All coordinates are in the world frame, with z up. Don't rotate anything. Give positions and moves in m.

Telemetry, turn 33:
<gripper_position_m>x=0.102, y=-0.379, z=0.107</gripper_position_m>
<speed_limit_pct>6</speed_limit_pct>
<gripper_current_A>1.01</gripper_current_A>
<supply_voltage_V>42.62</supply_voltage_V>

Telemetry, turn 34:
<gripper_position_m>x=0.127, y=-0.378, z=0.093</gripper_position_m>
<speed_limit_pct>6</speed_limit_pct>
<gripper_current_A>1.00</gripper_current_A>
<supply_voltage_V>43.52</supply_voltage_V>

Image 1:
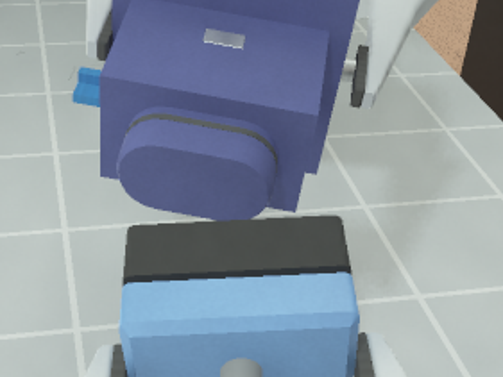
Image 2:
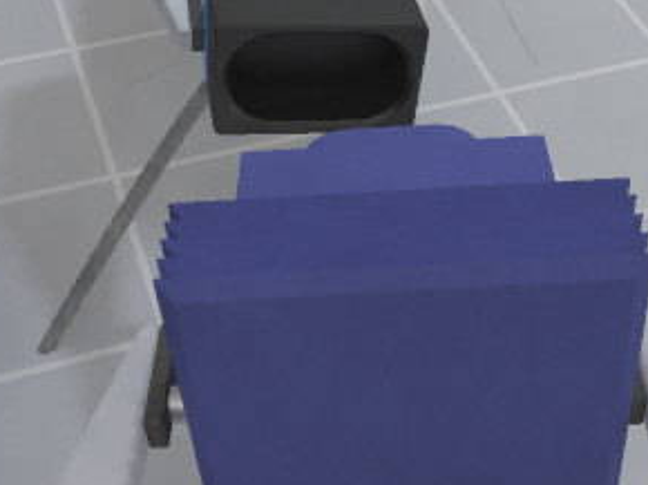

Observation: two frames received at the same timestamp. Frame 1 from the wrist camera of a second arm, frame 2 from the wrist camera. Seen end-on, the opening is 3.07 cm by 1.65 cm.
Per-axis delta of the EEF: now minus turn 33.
x=0.025, y=0.001, z=-0.014

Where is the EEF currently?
x=0.127, y=-0.378, z=0.093
